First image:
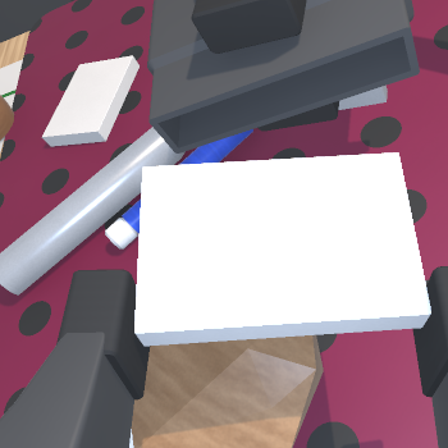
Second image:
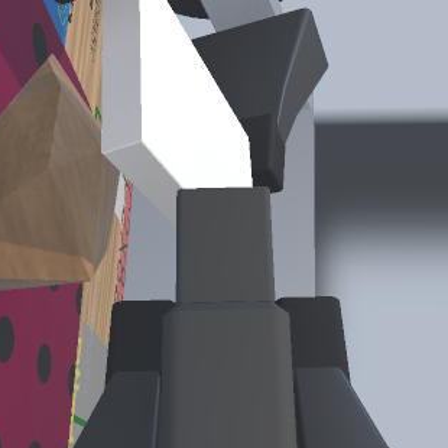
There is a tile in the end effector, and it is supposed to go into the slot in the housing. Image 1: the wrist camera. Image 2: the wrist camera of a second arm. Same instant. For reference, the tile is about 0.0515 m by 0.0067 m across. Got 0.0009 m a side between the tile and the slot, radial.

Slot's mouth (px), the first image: [278, 98]
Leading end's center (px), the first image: [271, 169]
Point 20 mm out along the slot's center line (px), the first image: [283, 174]
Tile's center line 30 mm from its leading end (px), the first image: [281, 301]
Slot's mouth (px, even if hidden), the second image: [225, 284]
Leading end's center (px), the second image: [195, 226]
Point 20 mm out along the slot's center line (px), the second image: [223, 181]
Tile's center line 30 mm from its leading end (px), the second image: [189, 91]
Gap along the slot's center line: 13.5 mm
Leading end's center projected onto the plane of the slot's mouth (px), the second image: [196, 295]
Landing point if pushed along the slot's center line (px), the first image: [269, 120]

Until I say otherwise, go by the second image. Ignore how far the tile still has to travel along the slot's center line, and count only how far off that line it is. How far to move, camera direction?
4.4 mm toward the camera.

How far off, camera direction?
4.4 mm too far from the camera.

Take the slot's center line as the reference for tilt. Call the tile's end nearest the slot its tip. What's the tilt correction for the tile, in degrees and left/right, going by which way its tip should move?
2° left

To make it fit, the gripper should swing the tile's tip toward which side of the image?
Left

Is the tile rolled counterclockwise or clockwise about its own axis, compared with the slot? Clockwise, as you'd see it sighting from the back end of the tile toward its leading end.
Clockwise

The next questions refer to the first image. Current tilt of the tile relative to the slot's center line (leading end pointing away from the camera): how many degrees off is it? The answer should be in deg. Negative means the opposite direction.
-2
